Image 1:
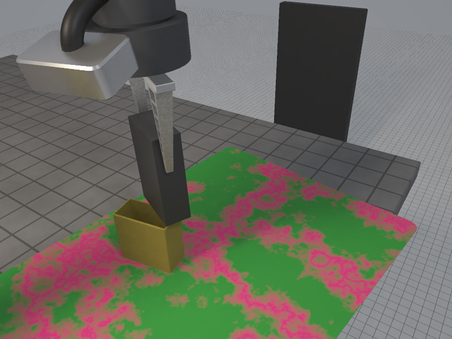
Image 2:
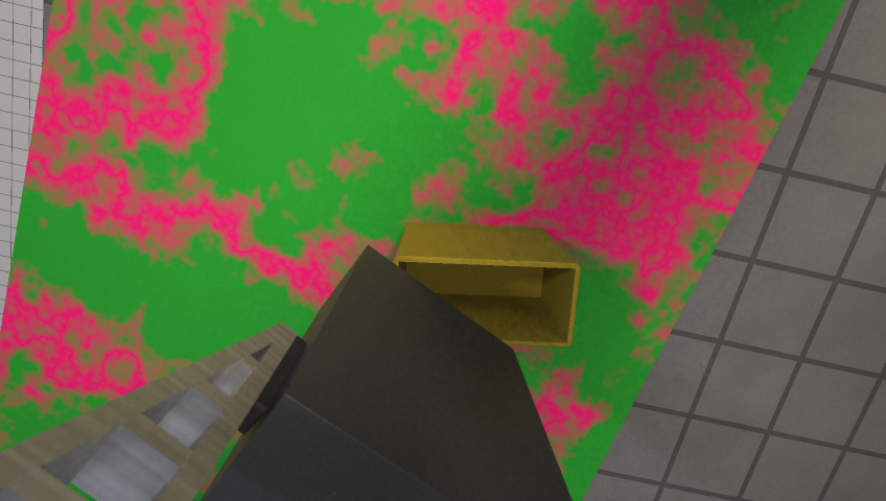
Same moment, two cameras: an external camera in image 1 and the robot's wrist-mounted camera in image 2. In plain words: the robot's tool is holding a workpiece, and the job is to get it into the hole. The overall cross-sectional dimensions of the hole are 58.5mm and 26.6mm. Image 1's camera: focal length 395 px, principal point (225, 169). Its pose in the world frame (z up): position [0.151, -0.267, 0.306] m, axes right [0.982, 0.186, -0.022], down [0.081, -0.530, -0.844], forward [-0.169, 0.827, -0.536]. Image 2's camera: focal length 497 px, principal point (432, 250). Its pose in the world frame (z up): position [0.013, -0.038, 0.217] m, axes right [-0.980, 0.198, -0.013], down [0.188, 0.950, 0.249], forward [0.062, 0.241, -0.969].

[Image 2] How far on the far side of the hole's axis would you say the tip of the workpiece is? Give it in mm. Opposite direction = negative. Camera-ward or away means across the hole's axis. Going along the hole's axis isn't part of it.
2.7
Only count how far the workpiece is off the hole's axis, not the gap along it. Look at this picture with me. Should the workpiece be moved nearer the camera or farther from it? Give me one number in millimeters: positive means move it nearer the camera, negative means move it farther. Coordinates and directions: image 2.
+2.7 mm
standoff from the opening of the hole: 11.6 mm
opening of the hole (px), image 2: (484, 303)
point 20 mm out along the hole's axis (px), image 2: (490, 326)
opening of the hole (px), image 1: (146, 212)
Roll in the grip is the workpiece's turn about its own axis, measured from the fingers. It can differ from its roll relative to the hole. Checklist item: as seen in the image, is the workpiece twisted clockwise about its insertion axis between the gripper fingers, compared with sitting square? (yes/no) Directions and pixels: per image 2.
No
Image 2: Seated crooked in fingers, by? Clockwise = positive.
-6°
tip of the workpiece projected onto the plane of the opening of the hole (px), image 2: (419, 314)
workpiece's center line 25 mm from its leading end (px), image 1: (162, 185)
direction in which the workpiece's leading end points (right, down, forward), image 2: [-0.01, -0.23, 0.97]
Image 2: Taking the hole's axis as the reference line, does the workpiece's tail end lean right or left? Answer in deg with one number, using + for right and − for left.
1
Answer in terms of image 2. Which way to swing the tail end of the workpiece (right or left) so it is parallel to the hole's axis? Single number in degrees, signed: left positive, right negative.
1
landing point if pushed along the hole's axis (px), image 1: (167, 215)
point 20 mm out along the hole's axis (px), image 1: (143, 196)
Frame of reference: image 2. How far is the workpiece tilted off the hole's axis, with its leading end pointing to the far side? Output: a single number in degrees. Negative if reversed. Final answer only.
1
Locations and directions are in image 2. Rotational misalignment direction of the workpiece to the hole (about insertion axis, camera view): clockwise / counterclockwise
clockwise
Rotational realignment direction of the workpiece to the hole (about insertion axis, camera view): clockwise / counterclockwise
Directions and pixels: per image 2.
counterclockwise
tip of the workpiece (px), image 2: (418, 328)
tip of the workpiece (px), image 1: (166, 206)
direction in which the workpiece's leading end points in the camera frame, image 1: [0.05, 0.84, 0.55]
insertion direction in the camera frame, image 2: [0.01, -0.25, 0.97]
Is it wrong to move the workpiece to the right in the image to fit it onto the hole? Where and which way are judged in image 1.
Yes
